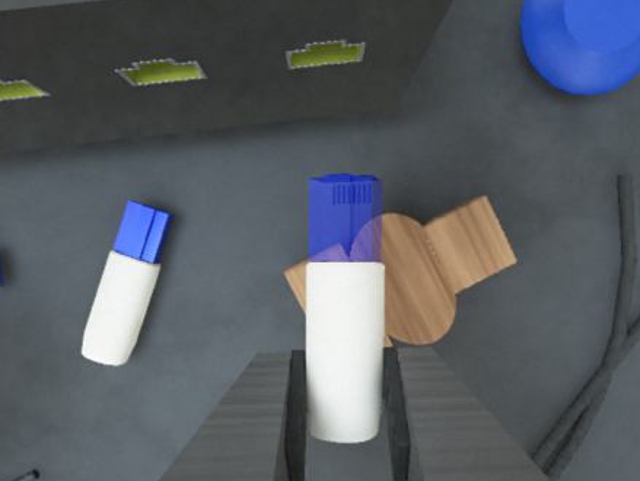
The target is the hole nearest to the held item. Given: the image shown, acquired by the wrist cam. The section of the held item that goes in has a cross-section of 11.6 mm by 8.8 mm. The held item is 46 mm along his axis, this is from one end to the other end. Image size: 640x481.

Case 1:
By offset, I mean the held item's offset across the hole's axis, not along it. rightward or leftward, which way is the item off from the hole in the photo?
rightward

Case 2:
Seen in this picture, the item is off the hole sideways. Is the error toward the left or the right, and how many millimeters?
Toward the right, 1.2 mm

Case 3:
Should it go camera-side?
Yes.

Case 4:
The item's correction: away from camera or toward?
Toward the camera.

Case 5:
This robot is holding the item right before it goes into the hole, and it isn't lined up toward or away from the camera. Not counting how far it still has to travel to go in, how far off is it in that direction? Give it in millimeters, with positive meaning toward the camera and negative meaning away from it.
-1.2 mm

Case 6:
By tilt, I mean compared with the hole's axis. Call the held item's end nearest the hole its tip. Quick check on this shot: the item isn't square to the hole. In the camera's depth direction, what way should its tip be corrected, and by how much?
Toward the camera, 2.3°

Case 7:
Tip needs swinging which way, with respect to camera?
Toward the camera.

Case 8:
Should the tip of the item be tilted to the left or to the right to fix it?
The tip should be tilted to the left.

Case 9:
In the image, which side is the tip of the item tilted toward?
Right
